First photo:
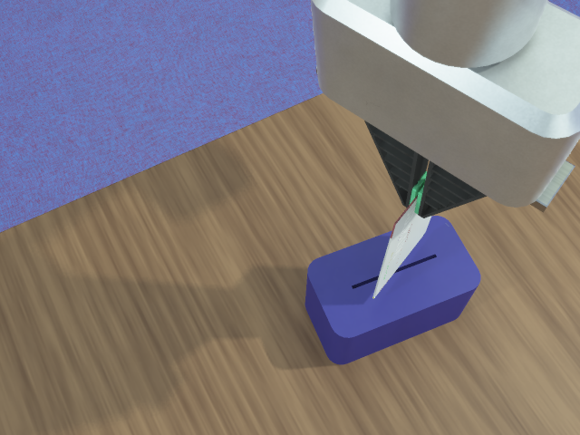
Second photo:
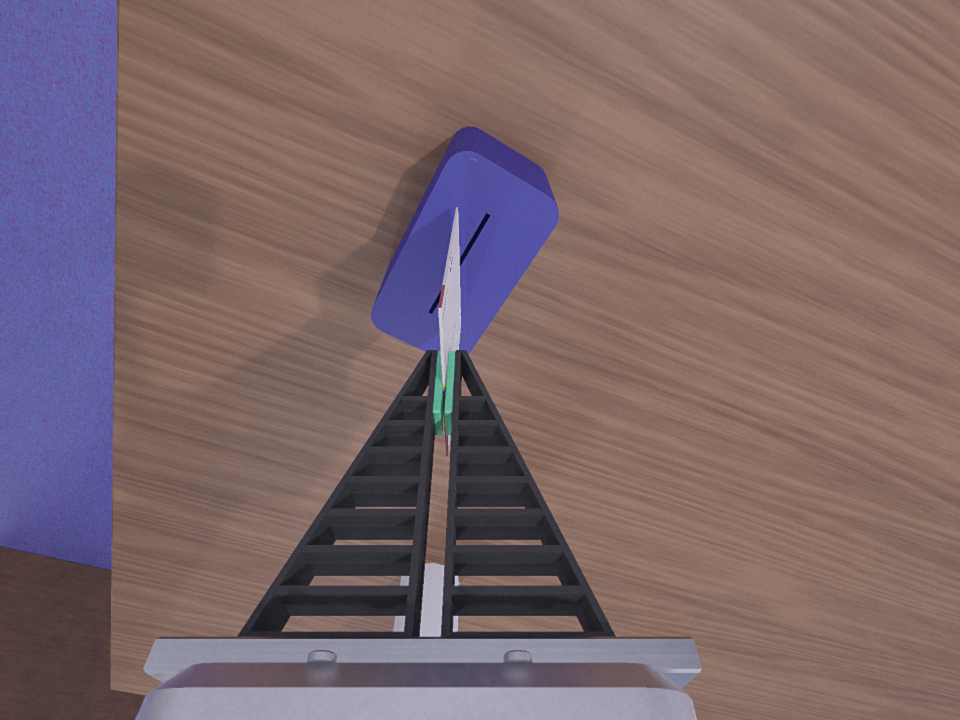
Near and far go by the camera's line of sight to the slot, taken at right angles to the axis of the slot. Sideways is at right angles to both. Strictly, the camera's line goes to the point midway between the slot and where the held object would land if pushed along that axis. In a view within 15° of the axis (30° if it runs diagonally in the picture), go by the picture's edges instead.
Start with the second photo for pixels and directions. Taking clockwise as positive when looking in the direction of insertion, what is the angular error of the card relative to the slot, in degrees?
-30°
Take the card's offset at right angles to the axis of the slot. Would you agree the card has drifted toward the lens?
Yes
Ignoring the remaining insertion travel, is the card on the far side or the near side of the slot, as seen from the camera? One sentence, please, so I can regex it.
It is on the near side.
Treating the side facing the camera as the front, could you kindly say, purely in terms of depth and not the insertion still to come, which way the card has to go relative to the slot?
Toward the back
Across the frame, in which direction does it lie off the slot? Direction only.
right
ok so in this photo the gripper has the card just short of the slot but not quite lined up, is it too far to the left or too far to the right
too far to the right
